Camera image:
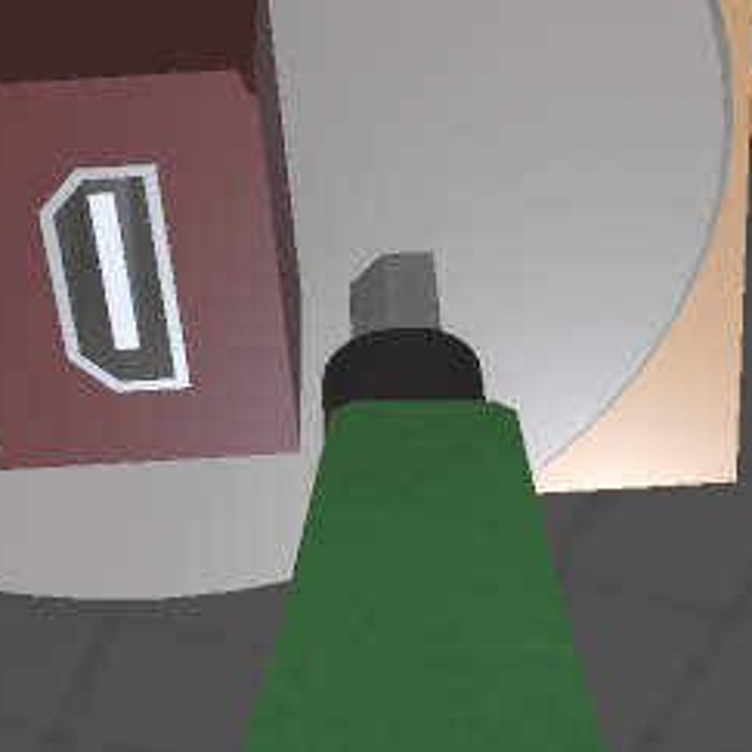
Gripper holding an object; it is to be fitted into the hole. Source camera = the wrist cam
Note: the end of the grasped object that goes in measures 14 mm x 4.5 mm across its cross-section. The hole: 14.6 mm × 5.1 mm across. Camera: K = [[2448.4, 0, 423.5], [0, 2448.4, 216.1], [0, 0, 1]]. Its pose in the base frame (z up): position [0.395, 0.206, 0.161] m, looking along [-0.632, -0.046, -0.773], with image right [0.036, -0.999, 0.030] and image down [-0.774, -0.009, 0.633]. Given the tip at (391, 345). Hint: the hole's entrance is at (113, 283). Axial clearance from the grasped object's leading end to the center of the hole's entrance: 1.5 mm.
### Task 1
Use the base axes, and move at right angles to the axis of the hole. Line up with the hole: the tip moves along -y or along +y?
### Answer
+y

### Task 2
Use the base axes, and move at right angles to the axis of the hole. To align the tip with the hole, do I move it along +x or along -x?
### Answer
+x

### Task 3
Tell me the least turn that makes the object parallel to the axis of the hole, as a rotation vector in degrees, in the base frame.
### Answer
[-2, 1, 0]

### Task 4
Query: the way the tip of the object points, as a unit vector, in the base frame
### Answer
[0.02, 0.04, -1.00]

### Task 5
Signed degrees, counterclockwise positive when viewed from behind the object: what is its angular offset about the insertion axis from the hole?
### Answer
-3

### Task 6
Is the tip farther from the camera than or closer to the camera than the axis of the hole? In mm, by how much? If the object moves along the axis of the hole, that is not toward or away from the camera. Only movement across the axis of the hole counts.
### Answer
farther, 2.5 mm

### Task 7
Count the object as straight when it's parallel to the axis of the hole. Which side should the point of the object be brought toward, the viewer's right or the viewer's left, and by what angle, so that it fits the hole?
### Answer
The viewer's right, 2°

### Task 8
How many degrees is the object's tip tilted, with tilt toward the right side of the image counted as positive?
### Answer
-2°
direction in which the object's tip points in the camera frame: [-0.07, -0.65, 0.76]
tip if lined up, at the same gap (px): (111, 301)
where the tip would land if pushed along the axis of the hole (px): (391, 327)
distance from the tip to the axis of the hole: 15.5 mm
